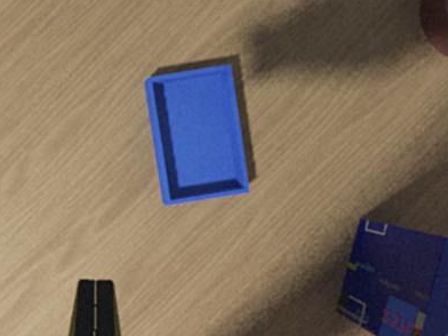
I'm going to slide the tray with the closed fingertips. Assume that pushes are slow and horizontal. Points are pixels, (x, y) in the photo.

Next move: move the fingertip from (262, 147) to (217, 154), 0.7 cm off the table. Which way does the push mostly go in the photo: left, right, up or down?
left

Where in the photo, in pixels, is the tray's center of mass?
(194, 136)

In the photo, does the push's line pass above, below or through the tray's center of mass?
Below it

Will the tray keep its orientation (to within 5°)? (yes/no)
no
